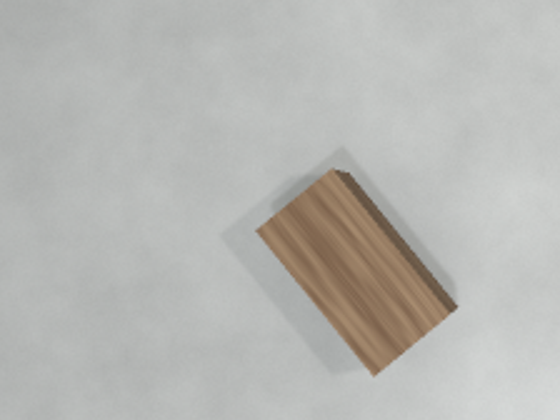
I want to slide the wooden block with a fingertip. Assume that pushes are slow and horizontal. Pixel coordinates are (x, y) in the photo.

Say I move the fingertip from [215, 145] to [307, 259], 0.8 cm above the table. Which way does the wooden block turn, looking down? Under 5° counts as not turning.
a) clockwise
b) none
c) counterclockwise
c
